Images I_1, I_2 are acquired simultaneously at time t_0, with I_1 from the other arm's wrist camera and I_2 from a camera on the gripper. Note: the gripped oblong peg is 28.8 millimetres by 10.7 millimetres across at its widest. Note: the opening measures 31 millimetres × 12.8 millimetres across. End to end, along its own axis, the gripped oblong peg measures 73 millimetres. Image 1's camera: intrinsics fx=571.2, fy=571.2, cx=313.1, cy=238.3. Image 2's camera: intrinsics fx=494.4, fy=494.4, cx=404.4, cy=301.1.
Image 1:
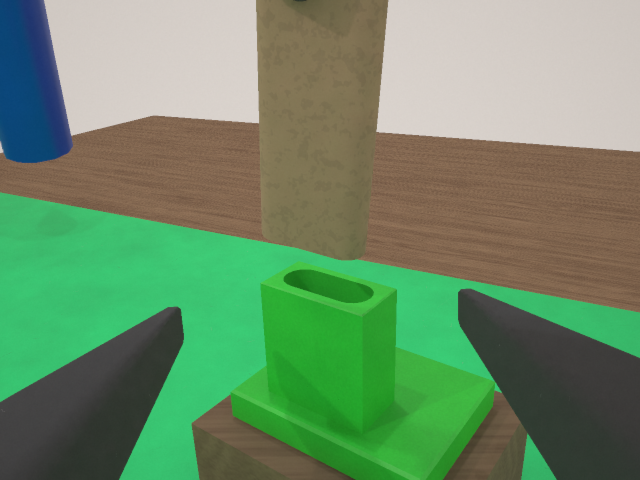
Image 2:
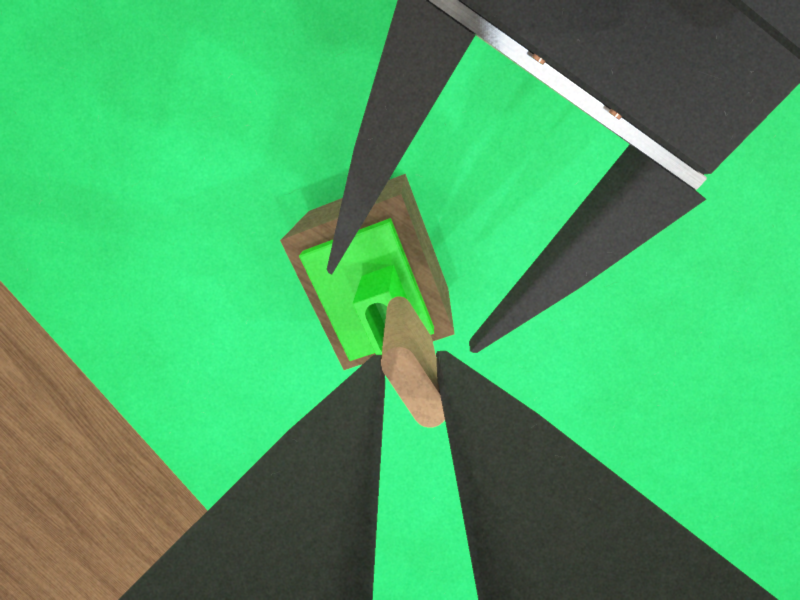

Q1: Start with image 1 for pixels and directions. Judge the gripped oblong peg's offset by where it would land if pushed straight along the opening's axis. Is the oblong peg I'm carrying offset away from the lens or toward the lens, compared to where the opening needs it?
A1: It's offset toward the lens.
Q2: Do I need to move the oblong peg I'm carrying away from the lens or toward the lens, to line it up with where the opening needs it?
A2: I need to move it away from the lens.
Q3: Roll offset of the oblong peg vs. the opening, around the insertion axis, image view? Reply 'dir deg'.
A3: ccw 11
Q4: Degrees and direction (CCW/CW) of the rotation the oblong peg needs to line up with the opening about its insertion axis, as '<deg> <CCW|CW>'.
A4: 11 CW
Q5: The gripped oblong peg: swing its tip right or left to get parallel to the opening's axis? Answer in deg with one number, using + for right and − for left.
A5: 3
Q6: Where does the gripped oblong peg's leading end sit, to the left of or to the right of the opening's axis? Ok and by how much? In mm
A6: left, 4 mm
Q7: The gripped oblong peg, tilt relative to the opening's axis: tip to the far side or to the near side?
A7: far side
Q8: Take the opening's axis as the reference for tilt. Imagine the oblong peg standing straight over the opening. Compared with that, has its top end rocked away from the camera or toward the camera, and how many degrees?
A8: Toward the camera, 10 degrees.
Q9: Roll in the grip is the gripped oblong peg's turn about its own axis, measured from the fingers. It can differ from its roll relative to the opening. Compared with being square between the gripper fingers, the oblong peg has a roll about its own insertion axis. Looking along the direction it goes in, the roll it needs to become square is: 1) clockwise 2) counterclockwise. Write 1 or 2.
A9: 1
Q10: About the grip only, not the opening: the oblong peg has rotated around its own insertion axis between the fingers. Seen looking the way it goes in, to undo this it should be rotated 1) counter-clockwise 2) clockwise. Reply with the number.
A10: 2
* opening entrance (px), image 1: [327, 285]
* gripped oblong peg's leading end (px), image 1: [312, 240]
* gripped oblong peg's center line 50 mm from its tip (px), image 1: [318, 42]
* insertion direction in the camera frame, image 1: [0.03, 0.92, 0.38]
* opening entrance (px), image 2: [384, 330]
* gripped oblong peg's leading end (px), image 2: [409, 324]
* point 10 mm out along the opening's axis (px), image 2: [383, 339]
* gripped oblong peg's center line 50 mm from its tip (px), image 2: [412, 362]
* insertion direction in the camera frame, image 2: [0.03, -0.38, 0.92]
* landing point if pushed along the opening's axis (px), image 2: [410, 305]
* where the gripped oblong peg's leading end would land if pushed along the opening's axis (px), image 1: [315, 316]
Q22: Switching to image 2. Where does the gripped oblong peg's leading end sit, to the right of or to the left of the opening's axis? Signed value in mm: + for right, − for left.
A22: 12
